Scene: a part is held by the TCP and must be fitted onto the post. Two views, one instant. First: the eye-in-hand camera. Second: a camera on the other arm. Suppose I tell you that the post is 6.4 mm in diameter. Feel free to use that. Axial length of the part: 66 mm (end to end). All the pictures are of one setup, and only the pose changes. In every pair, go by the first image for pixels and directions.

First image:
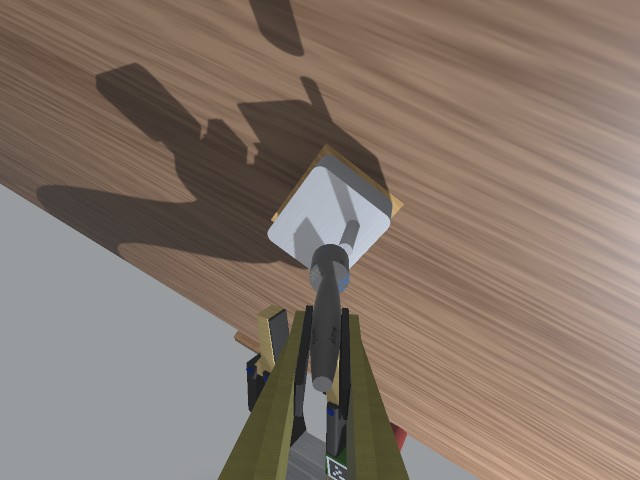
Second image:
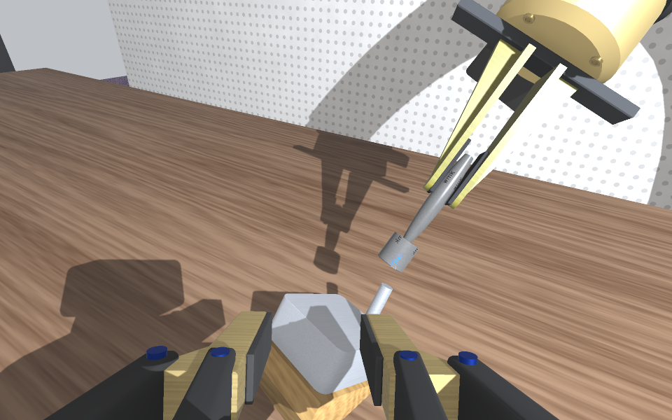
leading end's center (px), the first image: (330, 260)
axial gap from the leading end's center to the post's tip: 10.8 mm

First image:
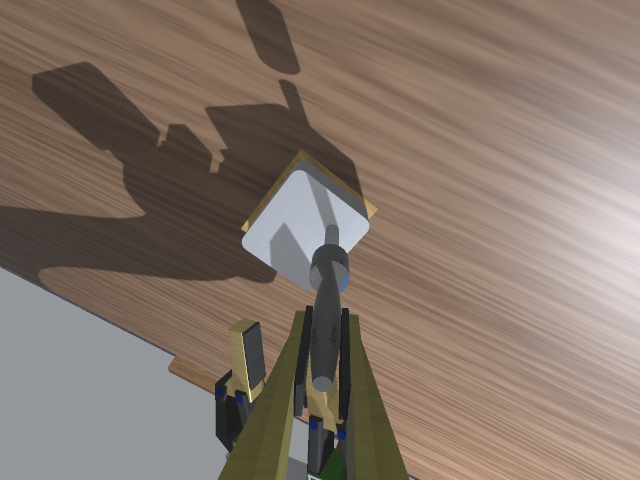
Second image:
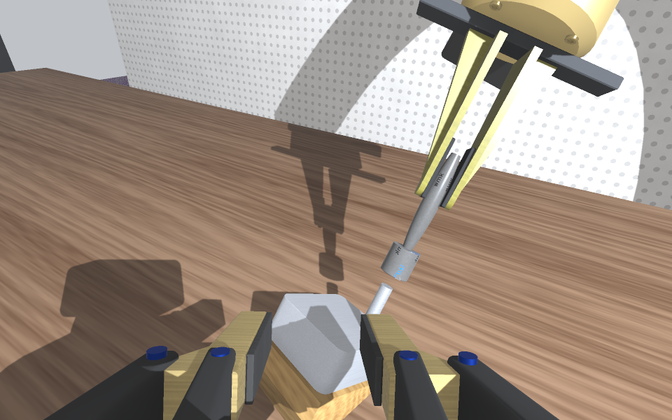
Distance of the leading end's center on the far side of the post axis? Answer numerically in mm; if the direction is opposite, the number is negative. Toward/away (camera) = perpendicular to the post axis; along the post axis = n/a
0.0
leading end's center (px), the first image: (330, 260)
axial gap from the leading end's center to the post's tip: 7.0 mm

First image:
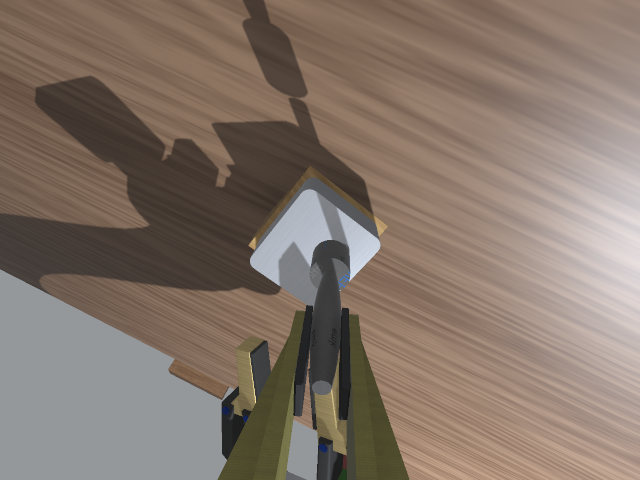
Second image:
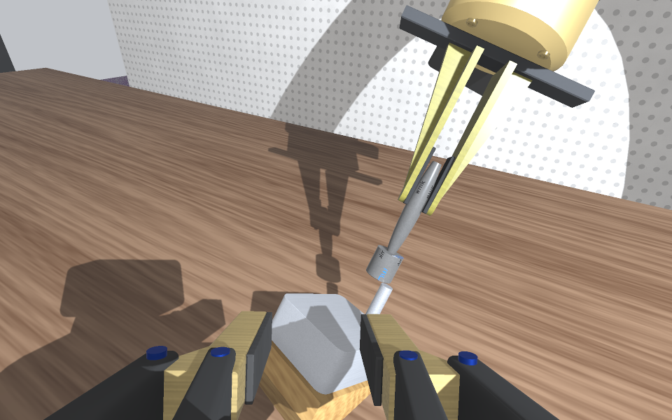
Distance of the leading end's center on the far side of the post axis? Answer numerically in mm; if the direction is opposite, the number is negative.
-8.8
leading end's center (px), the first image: (331, 256)
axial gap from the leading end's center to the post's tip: 0.5 mm

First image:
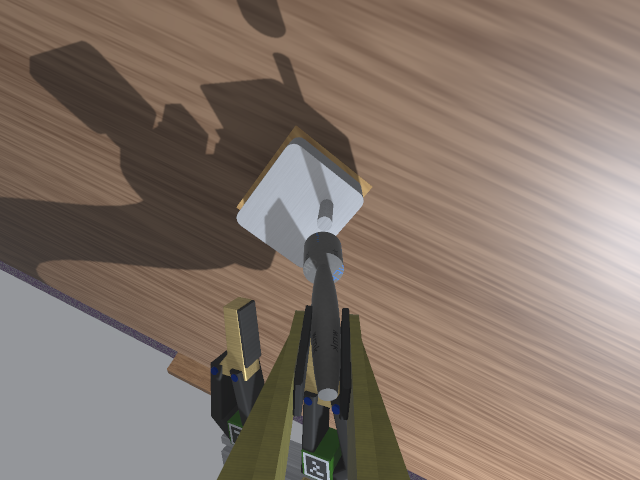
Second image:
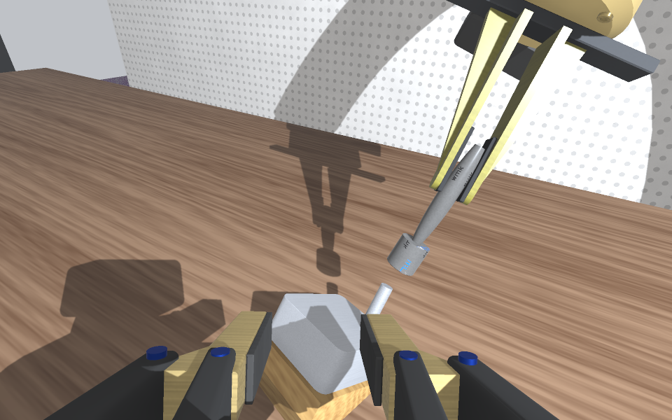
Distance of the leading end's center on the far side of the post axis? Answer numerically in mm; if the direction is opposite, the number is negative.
5.0
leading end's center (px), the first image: (322, 247)
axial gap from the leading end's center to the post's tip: 12.8 mm

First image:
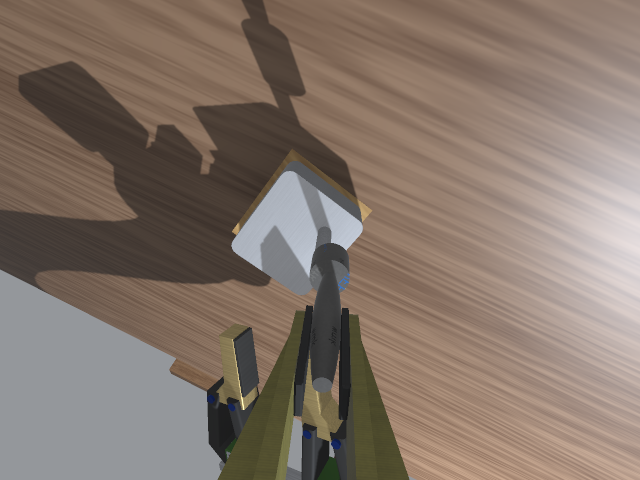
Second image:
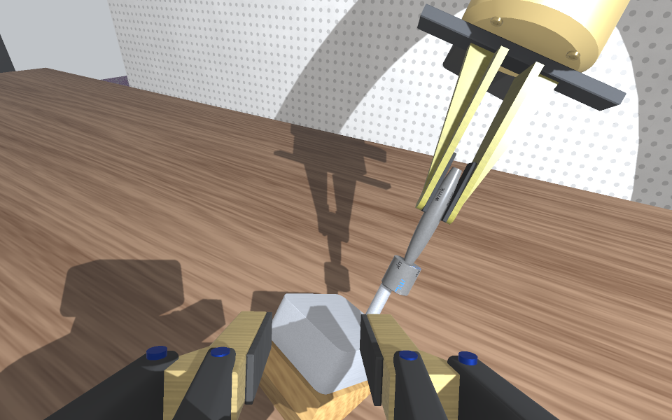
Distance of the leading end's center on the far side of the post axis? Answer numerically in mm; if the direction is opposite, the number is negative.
0.4
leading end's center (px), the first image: (330, 259)
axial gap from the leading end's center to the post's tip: 1.0 mm

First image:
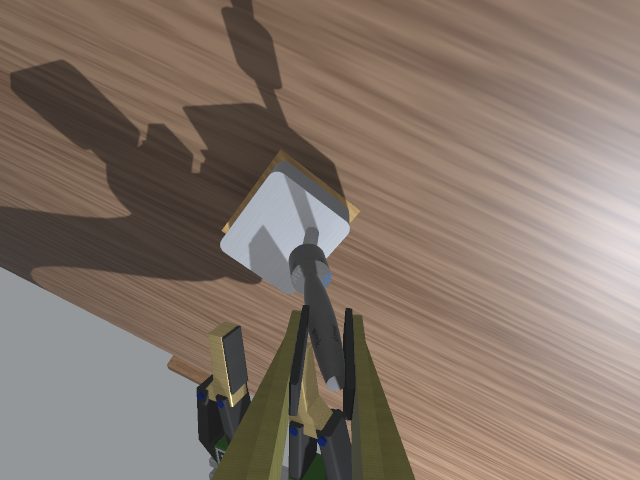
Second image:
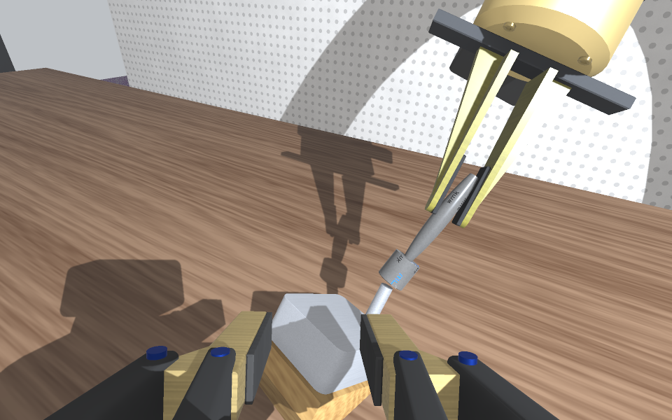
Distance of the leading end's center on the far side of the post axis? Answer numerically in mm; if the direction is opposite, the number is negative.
-0.1
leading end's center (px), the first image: (307, 260)
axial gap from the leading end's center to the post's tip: 3.0 mm
